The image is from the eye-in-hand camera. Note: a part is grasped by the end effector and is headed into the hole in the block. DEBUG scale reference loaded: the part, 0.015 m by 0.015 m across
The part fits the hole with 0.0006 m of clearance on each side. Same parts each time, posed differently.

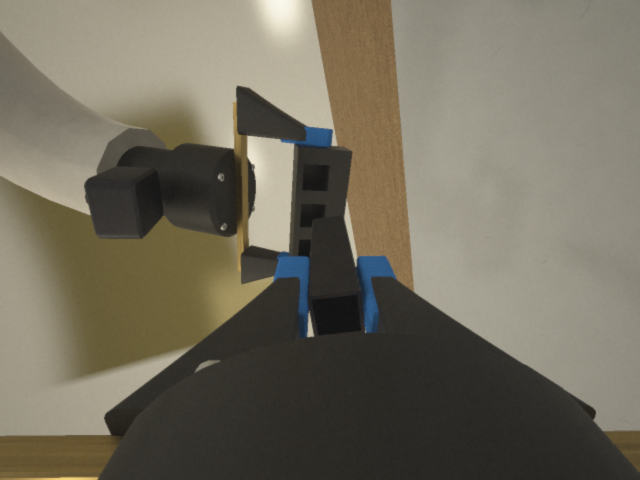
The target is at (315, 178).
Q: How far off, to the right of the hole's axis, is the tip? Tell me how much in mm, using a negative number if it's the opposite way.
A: -2.5
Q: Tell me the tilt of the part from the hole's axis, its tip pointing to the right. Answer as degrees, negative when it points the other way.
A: 11
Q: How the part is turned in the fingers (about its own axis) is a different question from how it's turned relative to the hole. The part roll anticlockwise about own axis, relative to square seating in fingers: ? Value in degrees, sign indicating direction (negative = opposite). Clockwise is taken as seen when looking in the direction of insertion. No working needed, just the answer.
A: 7
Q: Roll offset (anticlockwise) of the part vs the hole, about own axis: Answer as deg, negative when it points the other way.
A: 13

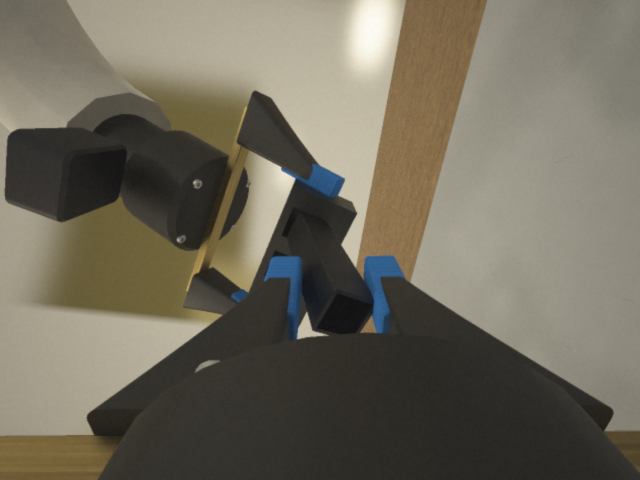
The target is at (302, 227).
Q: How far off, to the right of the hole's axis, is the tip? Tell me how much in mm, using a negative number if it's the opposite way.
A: 2.3
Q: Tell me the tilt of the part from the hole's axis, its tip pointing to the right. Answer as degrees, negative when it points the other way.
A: -12
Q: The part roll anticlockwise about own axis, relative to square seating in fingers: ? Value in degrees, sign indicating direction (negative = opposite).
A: -28
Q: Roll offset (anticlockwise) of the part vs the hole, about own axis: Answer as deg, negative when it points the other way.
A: -3
